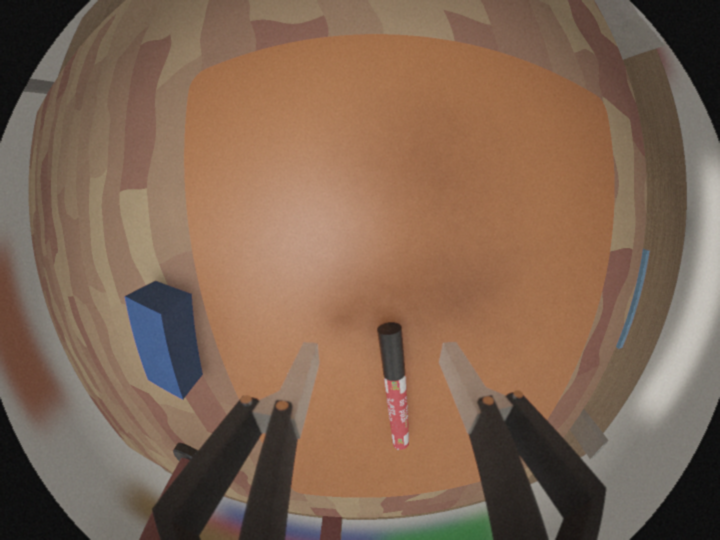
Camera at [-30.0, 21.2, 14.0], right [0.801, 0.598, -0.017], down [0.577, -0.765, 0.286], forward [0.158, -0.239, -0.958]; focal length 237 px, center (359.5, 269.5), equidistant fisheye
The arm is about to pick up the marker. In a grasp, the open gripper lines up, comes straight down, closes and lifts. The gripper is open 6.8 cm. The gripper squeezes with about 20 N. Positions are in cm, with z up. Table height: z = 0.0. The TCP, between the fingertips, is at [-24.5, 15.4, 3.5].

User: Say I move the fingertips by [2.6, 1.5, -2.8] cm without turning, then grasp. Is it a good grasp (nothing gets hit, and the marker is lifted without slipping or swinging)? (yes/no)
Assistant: yes
